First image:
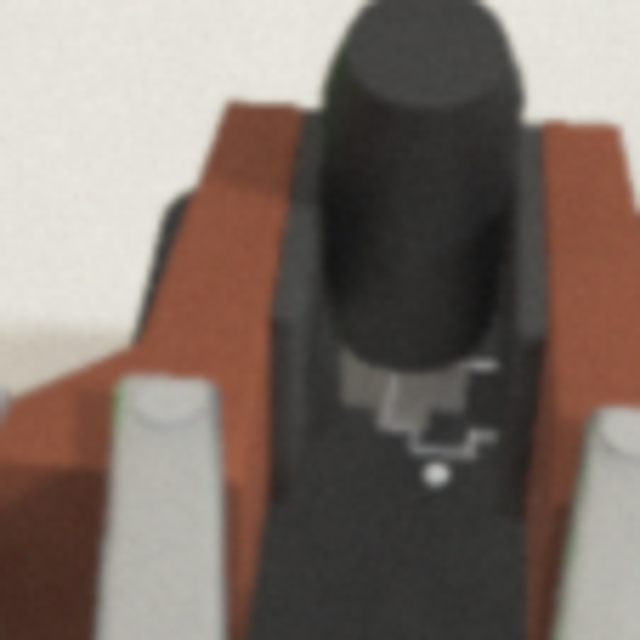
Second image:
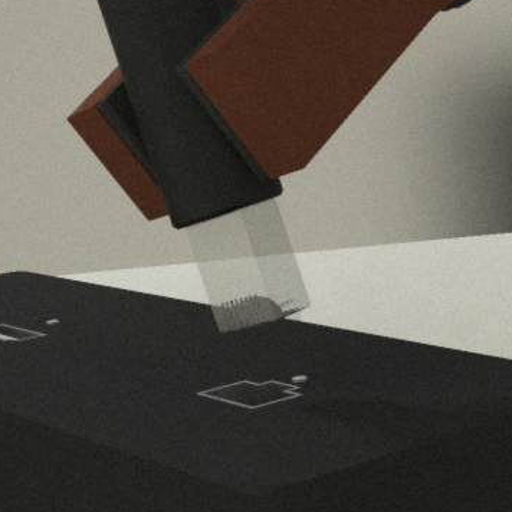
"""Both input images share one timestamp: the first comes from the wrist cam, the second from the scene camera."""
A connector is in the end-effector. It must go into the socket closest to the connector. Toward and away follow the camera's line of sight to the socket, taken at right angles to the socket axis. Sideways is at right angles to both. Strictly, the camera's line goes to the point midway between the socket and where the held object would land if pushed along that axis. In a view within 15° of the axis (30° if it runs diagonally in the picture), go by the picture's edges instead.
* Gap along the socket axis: 9.8 mm

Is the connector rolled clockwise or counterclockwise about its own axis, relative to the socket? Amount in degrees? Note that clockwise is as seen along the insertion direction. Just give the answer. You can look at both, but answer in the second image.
7° counterclockwise

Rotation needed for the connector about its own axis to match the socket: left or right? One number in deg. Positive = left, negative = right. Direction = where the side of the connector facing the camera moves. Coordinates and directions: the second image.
7
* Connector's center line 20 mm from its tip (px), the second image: (217, 176)
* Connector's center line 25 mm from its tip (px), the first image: (413, 248)
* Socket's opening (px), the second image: (248, 394)
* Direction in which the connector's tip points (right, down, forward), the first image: [0.00, 0.47, 0.88]
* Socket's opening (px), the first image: (450, 397)
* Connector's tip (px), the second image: (265, 320)
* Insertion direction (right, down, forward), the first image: [0.25, 0.39, 0.89]

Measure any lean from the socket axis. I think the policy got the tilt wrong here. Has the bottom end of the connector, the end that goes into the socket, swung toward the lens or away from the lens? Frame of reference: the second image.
toward

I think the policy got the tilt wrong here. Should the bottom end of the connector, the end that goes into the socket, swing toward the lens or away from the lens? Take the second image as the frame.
away
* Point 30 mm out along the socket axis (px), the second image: (228, 170)
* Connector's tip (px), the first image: (404, 379)
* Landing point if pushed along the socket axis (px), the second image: (272, 393)

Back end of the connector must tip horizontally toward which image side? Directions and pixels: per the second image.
Right

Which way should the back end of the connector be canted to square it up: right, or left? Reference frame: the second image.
It should be canted right.
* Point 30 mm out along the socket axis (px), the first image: (384, 274)
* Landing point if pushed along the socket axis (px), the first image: (425, 414)
